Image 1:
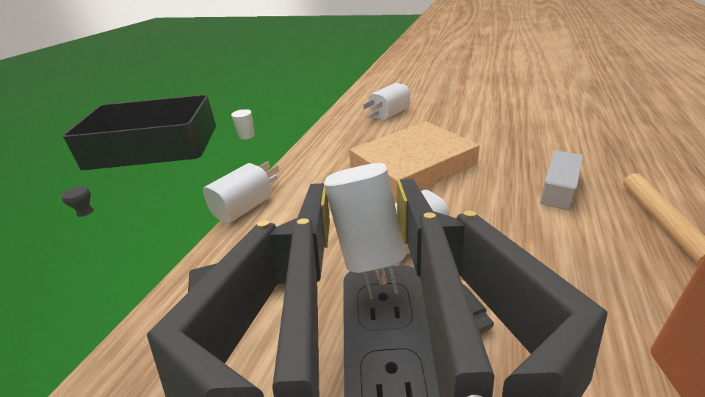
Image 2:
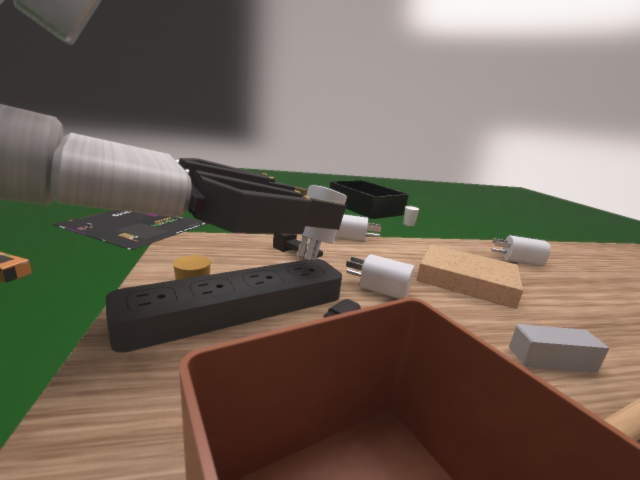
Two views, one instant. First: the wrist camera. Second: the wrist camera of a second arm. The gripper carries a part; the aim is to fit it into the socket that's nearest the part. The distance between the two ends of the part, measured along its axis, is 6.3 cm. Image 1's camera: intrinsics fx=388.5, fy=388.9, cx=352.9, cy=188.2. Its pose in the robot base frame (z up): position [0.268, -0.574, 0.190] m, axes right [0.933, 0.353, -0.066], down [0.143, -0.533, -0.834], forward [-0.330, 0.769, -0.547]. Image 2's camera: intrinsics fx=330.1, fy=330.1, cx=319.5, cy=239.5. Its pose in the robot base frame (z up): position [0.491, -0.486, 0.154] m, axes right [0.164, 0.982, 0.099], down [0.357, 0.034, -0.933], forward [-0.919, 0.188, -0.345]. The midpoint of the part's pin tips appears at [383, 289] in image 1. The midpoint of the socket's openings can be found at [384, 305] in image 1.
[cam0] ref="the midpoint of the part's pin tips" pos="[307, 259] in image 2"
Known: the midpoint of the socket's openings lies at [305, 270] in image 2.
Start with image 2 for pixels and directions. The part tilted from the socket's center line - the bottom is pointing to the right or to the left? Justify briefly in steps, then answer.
Bottom at [307, 259]
50 mm back along its center line: [323, 205]
If it were straight, that would be at [313, 204]
The difference has a component of 11.1 px to the right
At about 1.15 px/mm, that's 11.1 / 1.15 = 9.7 mm
Its upper end leans asin(9.7 / 50) = 11° that way, so its bottom points to the left
=> Left
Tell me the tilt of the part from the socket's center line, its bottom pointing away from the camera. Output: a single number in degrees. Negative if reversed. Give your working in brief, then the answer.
If it were straight, the part would be seen about 66° from end-on
It's seen about 85° from end-on
Its upper end leans 85 - 66 = 19° further from the camera, so its bottom points nearer to the camera
=> -19
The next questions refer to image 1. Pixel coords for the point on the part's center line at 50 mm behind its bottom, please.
[361, 199]
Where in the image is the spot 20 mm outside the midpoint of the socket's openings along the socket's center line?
[383, 278]
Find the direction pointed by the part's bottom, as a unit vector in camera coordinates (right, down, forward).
[0.23, 0.94, 0.23]
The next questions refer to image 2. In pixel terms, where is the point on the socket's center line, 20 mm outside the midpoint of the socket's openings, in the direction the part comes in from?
[307, 250]
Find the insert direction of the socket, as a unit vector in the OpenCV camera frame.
[-0.10, 0.93, 0.35]
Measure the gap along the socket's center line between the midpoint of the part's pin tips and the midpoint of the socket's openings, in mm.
11.7 mm
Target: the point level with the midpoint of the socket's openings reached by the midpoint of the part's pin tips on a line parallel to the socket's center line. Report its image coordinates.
[306, 270]
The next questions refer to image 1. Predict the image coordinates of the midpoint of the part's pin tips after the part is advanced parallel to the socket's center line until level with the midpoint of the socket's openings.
[383, 304]
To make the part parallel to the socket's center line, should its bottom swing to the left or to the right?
Left
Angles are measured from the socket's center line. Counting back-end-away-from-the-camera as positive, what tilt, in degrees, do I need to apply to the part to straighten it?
-19 degrees
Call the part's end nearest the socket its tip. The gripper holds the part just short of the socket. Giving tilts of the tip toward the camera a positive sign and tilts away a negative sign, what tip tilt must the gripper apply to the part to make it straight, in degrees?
-19°
